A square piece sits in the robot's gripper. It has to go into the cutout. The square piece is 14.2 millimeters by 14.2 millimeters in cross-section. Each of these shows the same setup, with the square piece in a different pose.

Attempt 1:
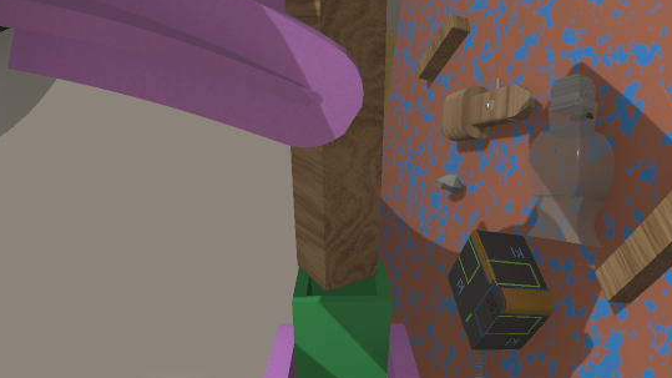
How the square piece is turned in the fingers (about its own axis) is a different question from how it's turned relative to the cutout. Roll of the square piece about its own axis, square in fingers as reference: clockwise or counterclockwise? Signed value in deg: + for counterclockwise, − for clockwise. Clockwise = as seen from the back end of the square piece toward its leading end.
32
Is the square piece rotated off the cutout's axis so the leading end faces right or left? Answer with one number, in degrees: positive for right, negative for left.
0
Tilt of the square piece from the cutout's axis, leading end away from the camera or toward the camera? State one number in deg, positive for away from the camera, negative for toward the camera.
7
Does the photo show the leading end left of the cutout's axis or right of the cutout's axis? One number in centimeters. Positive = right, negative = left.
-0.13
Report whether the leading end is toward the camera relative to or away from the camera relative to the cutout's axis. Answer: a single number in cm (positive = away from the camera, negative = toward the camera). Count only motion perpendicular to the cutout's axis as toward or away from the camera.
0.14
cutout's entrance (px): (342, 280)

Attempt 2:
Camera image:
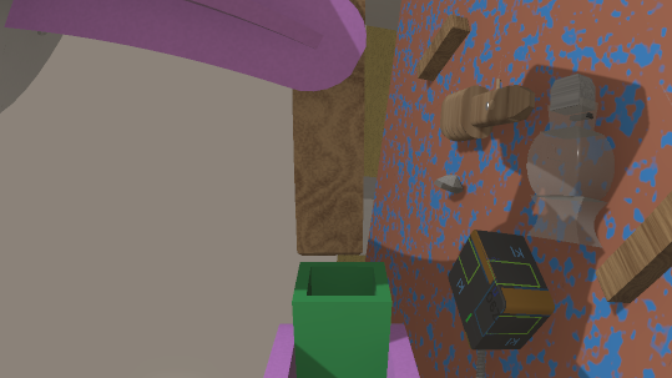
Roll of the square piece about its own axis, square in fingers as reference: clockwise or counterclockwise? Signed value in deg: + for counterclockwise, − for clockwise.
-10
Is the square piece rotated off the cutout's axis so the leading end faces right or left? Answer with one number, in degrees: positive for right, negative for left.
0
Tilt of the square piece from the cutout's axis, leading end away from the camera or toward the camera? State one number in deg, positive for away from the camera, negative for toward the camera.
-3
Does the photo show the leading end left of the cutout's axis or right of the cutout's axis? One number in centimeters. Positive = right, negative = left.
-0.27
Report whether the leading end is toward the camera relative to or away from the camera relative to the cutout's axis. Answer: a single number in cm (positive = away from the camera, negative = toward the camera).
-0.11
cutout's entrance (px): (342, 280)

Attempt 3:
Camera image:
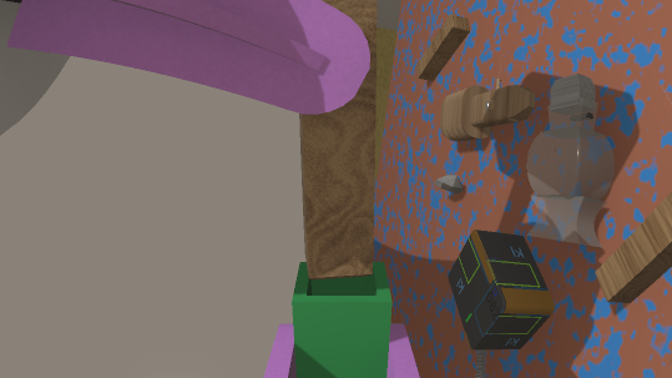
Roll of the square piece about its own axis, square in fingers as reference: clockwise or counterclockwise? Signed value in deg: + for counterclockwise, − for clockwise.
0
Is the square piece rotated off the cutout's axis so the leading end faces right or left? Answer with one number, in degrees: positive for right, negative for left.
1
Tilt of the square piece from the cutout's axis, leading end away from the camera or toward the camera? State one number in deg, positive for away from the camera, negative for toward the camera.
1
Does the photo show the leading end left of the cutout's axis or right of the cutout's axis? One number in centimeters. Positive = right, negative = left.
-0.12
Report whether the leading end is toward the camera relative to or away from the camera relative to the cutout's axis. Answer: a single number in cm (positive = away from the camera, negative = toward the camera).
-0.18
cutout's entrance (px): (342, 280)

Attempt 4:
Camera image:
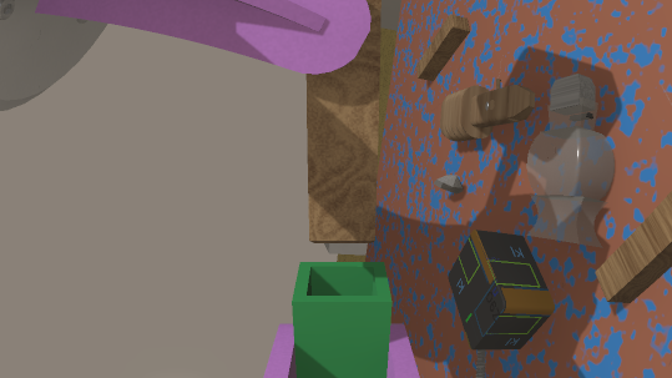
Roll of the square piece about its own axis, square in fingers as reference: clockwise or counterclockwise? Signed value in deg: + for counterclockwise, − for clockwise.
0
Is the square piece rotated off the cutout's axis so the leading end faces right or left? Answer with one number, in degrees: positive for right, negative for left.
0
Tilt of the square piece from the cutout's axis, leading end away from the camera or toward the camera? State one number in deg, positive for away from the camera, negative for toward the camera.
0
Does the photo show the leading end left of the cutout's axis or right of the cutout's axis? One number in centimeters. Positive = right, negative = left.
0.00
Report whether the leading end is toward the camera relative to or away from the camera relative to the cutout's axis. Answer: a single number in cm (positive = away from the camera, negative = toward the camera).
0.00
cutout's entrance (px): (342, 280)

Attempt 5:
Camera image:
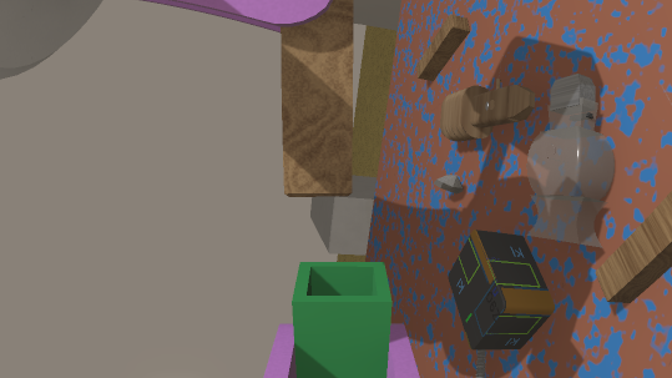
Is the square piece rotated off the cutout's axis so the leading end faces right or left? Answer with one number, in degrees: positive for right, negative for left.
0
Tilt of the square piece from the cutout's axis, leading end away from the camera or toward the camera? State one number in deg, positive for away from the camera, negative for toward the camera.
-3
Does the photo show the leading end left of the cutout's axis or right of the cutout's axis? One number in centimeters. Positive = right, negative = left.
-0.50
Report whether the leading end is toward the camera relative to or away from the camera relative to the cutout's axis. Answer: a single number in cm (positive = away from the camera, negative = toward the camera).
0.06
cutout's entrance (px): (342, 280)

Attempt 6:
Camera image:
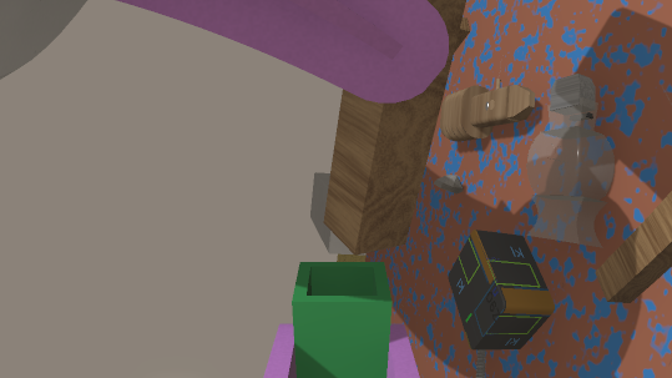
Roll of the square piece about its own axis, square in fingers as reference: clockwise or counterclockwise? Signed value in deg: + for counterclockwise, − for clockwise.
25
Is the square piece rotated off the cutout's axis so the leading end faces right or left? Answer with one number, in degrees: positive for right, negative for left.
-8
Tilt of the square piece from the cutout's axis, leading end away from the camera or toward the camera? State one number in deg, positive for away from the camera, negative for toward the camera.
12
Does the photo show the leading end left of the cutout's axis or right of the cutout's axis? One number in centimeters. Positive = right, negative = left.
0.50
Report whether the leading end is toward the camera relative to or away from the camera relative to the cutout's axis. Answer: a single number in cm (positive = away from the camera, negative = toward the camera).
0.23
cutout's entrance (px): (342, 280)

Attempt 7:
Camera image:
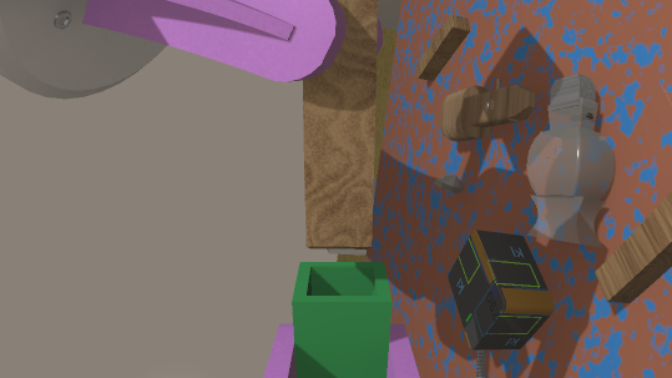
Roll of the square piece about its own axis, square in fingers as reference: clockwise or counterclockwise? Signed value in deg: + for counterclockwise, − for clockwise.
22
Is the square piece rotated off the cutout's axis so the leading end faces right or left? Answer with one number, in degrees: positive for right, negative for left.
0
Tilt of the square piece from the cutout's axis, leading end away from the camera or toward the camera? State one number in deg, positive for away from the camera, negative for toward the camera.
0
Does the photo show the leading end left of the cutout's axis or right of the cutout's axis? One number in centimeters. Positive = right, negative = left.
-0.07
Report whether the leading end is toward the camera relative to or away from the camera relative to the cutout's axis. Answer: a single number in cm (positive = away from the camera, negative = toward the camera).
-0.02
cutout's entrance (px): (342, 280)

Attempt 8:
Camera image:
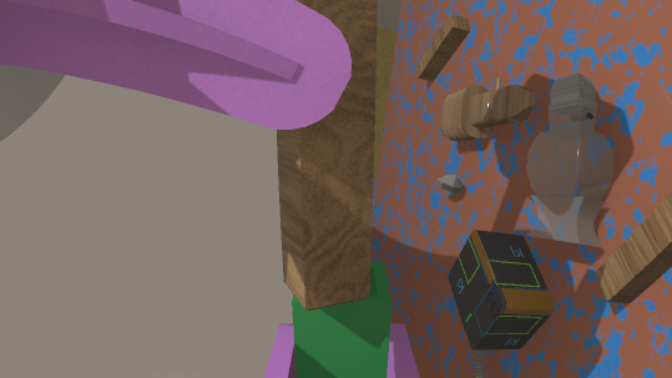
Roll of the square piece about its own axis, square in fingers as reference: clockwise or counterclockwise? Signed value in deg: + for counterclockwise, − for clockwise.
24
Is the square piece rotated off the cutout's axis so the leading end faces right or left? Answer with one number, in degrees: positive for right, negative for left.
0
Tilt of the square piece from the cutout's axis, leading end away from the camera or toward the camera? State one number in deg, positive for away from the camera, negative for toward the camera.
0
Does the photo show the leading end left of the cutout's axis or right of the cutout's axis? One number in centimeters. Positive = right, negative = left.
-0.38
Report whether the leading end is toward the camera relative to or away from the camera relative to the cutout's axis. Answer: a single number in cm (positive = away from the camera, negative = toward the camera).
-1.23
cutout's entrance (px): (342, 280)
